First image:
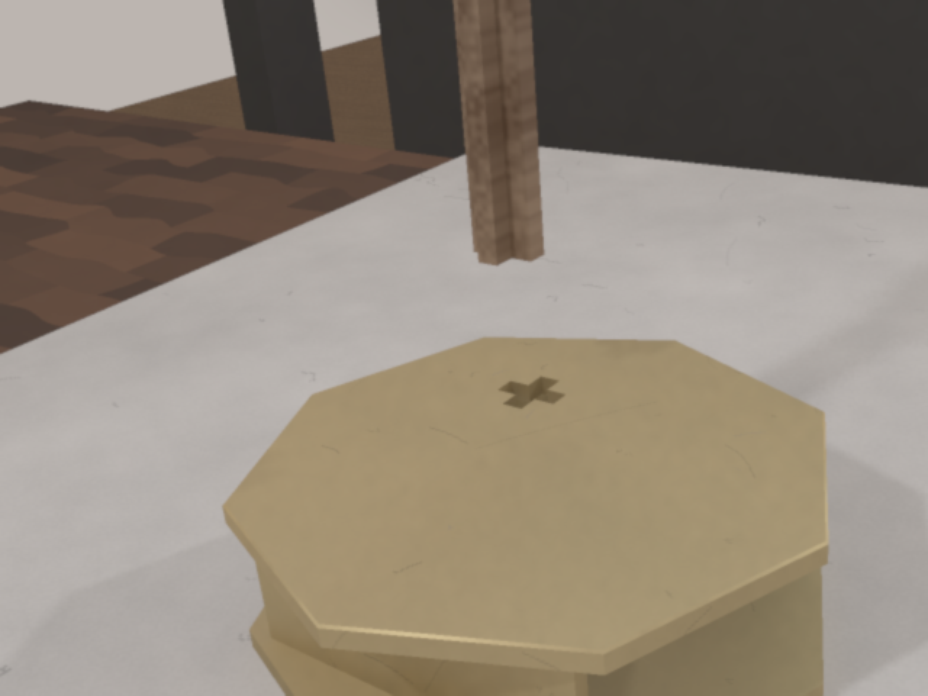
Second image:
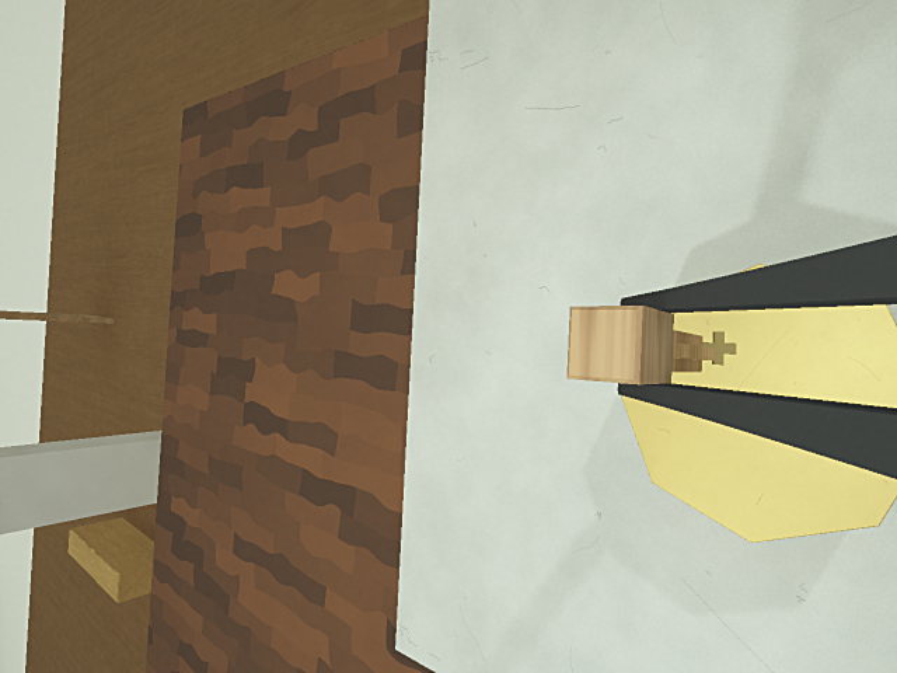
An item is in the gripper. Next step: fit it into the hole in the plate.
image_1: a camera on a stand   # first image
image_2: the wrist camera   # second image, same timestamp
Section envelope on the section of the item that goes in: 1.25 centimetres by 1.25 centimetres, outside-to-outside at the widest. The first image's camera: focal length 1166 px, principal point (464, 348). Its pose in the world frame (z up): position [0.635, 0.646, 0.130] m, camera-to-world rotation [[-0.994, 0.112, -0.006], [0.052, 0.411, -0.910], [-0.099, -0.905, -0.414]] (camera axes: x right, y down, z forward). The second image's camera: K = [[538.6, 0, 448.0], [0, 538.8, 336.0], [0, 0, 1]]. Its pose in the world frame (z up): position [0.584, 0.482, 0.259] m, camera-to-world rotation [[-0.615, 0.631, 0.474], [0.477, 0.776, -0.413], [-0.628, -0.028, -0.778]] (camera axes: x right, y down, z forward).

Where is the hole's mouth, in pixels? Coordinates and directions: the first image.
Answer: (531, 392)
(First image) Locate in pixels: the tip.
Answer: (508, 253)
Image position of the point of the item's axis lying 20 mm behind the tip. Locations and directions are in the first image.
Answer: (501, 142)
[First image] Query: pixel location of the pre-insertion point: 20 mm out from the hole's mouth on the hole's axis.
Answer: (523, 294)
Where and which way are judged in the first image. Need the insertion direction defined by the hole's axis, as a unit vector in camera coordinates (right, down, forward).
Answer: [0.10, 0.90, 0.41]
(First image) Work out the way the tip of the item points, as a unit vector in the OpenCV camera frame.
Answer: [0.08, 0.91, 0.40]
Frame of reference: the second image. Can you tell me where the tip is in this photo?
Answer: (696, 354)
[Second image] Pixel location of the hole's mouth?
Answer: (718, 348)
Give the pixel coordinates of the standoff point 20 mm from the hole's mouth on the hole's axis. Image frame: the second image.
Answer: (705, 347)
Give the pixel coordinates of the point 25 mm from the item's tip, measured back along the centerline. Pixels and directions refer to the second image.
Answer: (674, 351)
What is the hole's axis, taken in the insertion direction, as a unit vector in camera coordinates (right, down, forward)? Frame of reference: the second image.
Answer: [0.63, 0.03, 0.78]
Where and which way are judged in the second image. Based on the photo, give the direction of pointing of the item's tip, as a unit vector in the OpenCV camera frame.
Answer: [0.62, 0.05, 0.78]
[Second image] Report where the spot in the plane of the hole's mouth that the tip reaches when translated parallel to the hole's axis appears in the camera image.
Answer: (716, 354)
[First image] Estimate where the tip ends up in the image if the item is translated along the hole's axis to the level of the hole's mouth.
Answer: (521, 396)
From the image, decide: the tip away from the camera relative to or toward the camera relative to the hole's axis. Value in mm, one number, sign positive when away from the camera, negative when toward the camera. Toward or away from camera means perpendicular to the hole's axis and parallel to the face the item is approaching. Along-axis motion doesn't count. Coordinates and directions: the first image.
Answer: -1.4
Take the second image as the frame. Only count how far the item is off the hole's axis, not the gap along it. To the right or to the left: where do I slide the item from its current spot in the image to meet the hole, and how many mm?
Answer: To the right, 0.8 mm
